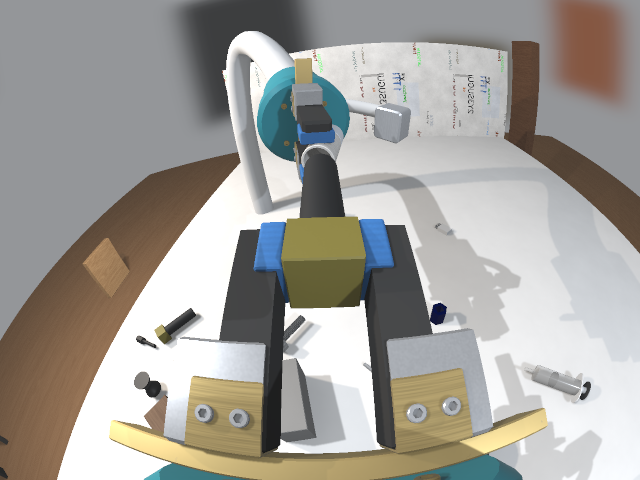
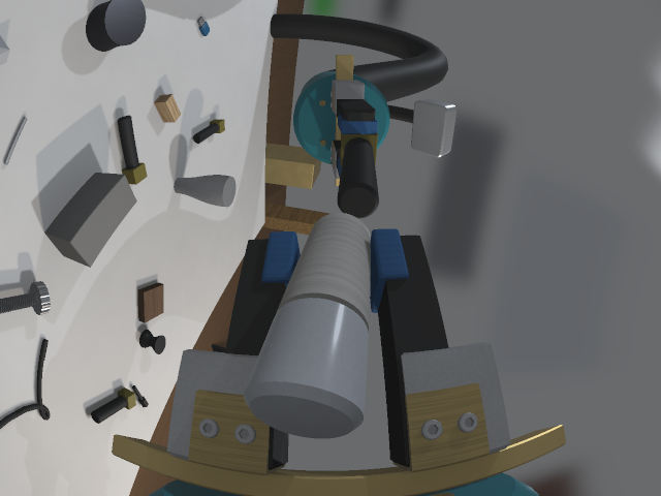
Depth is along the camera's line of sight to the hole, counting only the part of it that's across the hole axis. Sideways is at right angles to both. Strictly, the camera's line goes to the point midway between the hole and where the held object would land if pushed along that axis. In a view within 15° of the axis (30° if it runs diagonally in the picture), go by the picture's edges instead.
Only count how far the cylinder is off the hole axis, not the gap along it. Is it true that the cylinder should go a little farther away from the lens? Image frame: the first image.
Yes
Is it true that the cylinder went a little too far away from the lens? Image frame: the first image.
No
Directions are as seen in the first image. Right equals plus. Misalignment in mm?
3 mm
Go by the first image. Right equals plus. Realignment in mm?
-3 mm
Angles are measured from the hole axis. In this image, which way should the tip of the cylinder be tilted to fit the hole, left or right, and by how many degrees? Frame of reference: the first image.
Right, 10 degrees
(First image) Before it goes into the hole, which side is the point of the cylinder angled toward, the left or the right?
It's angled toward the left.
